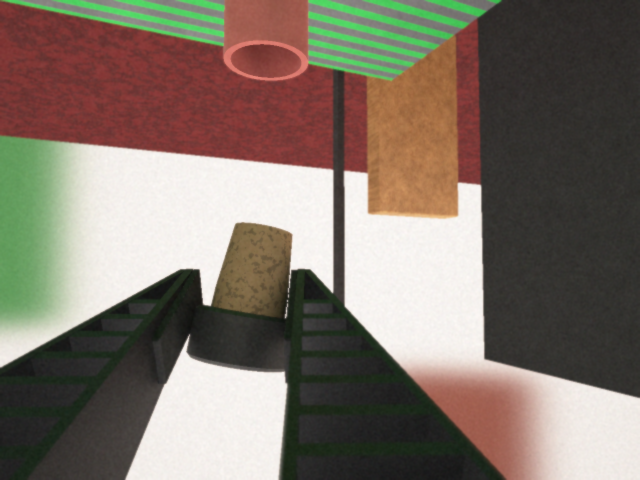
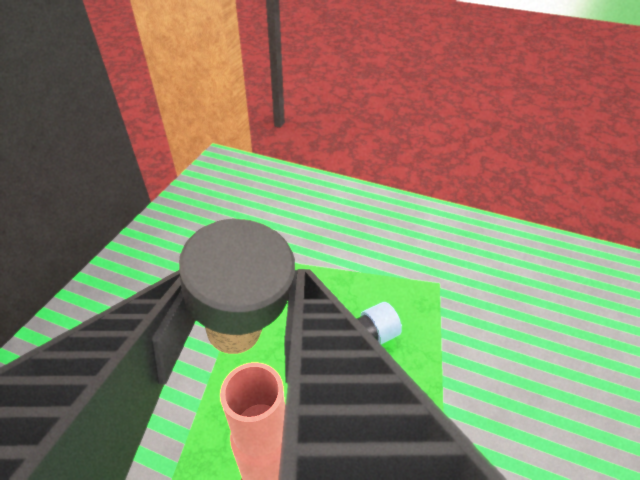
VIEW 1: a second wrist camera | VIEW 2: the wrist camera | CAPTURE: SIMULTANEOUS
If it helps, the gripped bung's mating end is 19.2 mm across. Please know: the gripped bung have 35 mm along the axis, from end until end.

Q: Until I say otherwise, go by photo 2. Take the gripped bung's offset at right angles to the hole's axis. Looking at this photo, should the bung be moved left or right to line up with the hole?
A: It should be moved right.
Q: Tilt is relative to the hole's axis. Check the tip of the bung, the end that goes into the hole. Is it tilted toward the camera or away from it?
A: Away from it
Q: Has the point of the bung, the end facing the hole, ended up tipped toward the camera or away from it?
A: Away from it
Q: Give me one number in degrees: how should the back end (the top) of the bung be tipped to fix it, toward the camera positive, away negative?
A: -8°
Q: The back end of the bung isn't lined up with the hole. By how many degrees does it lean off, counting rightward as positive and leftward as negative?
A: +7°
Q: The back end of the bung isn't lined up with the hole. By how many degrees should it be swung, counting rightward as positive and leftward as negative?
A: -7°
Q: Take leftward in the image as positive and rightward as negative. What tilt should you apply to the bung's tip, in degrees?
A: -7°
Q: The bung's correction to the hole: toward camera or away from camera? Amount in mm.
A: Away from camera, 4 mm.
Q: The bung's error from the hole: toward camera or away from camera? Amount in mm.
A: Toward camera, 4 mm.
